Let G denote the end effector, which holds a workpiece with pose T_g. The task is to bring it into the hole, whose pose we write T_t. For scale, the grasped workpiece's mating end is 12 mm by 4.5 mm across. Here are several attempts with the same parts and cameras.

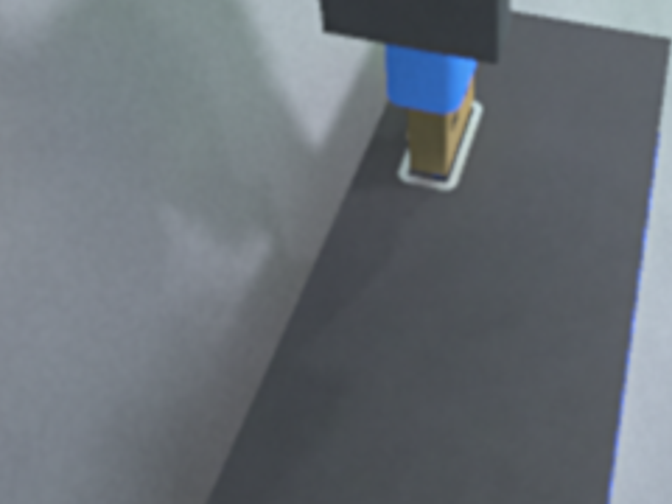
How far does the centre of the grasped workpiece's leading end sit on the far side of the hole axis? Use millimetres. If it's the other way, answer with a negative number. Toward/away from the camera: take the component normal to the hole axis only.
0.0
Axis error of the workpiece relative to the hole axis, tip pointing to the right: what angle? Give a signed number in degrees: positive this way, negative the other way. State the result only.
0
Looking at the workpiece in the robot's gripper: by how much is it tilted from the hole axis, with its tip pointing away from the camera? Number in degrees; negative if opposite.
0

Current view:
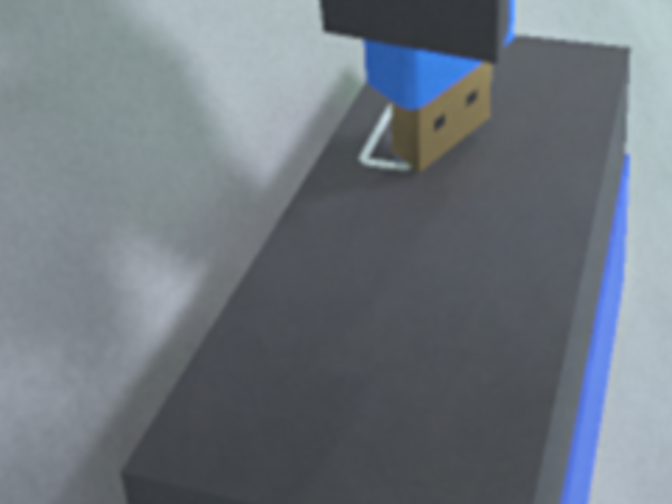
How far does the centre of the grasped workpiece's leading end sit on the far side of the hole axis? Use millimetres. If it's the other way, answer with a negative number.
-3.7
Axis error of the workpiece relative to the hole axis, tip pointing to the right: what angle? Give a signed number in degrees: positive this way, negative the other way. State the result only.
-1
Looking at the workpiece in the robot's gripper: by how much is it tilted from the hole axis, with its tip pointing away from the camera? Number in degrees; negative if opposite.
11

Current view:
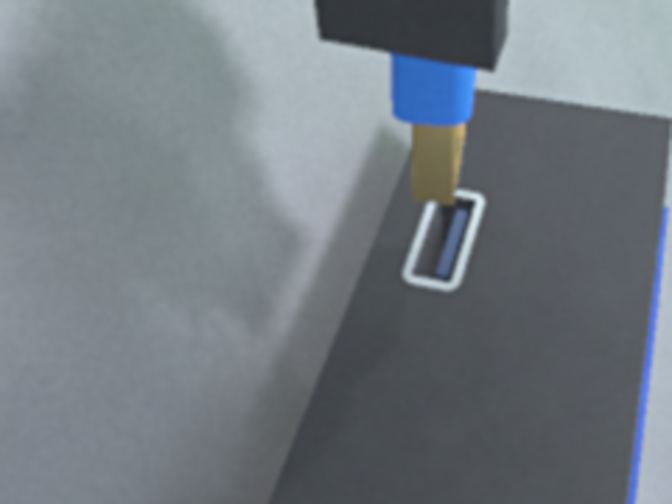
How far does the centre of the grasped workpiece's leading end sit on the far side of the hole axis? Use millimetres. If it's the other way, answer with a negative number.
0.0
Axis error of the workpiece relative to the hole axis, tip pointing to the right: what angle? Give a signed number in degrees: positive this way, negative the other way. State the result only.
-3
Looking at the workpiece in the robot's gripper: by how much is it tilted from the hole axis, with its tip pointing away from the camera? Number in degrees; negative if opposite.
-8
